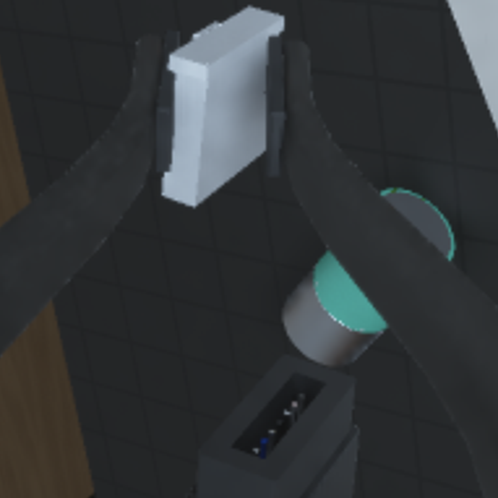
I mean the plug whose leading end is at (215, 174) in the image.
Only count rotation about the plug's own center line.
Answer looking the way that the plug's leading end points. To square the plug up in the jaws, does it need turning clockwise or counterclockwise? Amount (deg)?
27° counterclockwise
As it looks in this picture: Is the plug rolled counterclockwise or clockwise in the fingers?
clockwise
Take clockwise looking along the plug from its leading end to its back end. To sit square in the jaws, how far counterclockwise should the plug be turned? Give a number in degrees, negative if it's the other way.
-27
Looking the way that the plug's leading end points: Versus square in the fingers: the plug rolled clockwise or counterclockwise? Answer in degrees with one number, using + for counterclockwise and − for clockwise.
-27
